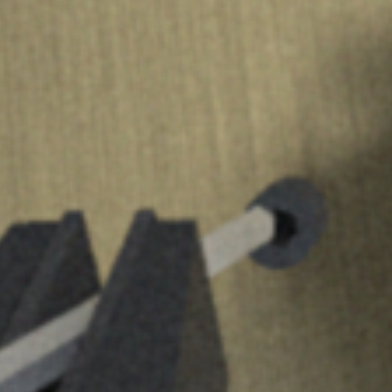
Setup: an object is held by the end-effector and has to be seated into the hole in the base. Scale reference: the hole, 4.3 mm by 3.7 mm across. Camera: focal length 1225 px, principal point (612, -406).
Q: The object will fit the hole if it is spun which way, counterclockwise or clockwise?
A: counterclockwise
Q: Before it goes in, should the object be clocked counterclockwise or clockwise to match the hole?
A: counterclockwise
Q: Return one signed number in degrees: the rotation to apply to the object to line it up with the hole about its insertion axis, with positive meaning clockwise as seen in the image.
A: -9
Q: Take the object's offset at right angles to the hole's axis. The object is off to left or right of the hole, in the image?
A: Right
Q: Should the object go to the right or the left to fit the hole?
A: It should go to the left.
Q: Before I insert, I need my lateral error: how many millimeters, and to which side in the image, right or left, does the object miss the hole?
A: 0.7 mm, right
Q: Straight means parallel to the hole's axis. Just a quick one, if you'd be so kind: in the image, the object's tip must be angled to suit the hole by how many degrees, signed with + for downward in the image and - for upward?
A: -5°
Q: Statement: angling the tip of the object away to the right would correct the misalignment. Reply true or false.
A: false
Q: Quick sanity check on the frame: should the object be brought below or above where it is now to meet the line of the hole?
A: Below
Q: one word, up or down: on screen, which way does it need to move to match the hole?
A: down
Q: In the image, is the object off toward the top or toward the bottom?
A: Top
